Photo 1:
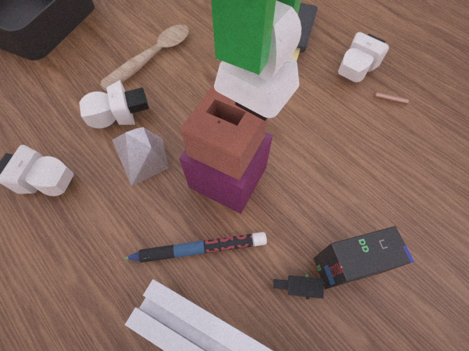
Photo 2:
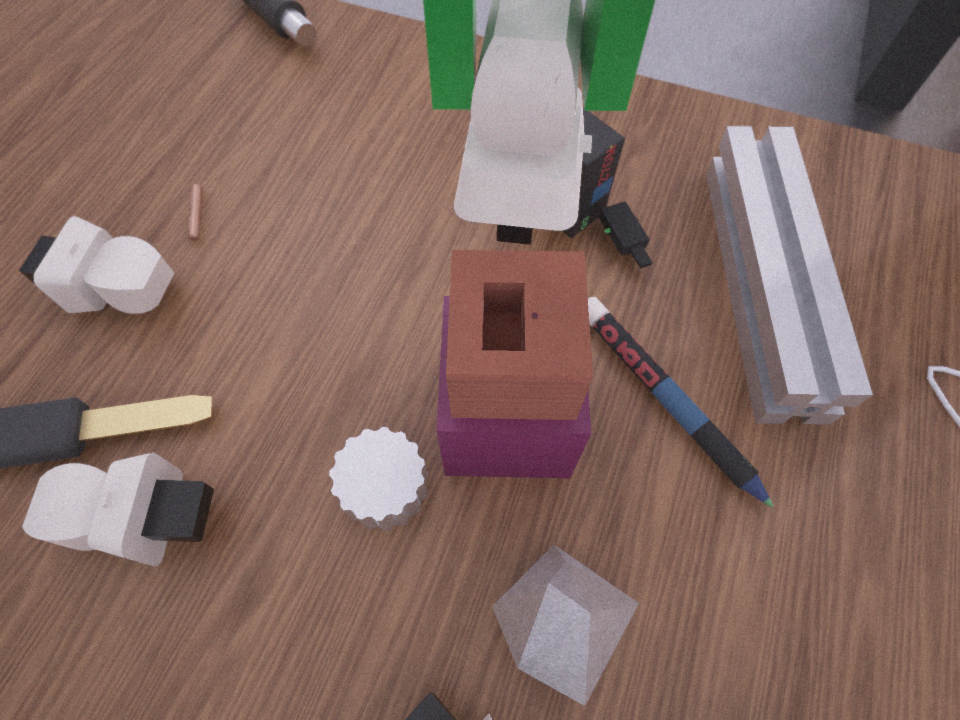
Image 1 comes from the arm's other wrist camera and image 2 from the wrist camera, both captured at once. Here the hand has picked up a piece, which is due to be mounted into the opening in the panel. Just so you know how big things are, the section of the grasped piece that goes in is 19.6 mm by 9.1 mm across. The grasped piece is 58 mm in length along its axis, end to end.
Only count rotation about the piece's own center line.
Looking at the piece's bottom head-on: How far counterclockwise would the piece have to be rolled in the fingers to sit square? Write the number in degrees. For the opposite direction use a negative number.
-7
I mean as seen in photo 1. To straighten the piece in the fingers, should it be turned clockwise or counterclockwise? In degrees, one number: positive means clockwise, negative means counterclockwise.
-7
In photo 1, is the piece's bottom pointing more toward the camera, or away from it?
Away
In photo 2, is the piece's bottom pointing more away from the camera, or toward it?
Away
